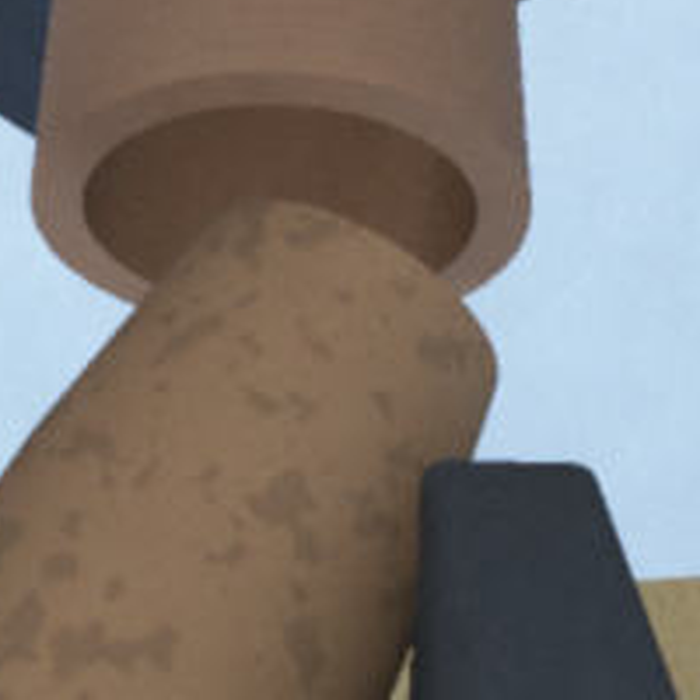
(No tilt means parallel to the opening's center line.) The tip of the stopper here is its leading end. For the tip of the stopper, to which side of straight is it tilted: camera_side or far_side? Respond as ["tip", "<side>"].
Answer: ["tip", "far_side"]
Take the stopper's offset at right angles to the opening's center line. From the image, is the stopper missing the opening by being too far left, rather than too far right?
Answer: No
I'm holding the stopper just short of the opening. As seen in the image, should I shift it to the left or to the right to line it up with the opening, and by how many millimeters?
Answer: To the left, 4 mm
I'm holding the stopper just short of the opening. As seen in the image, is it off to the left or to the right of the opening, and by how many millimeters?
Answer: To the right, 4 mm
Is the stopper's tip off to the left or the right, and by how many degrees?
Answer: The right, 26°
